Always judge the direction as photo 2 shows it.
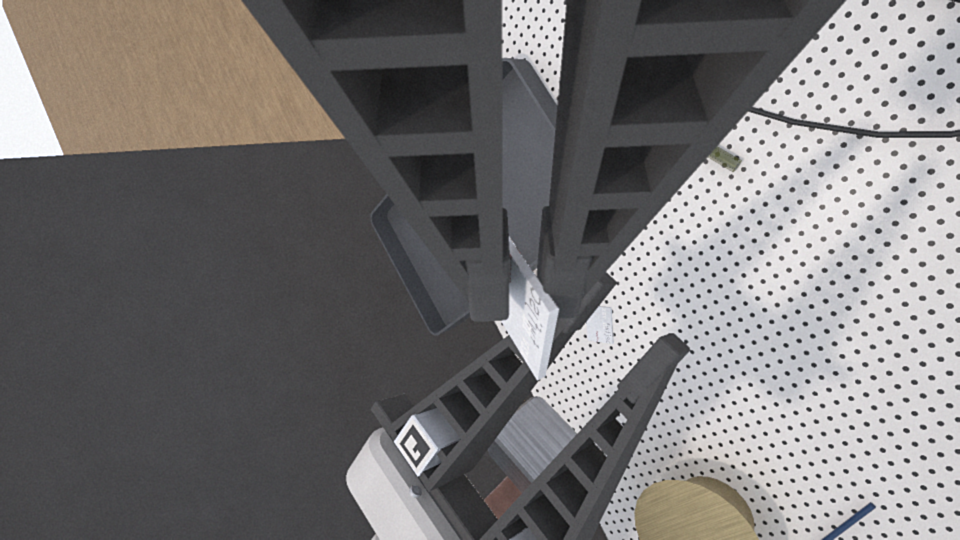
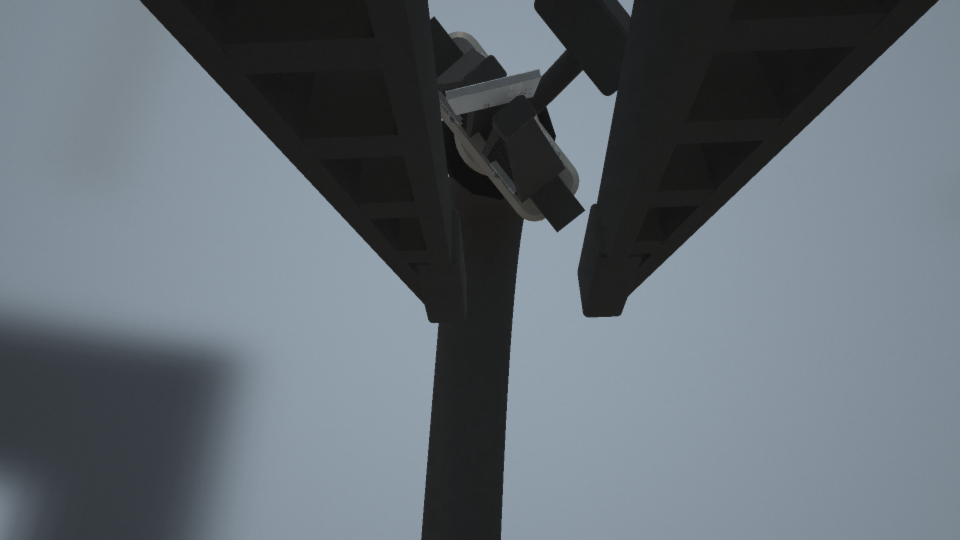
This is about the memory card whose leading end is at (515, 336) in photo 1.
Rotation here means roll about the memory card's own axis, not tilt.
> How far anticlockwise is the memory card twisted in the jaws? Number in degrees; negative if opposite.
-26

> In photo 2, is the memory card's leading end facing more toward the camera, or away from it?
Toward
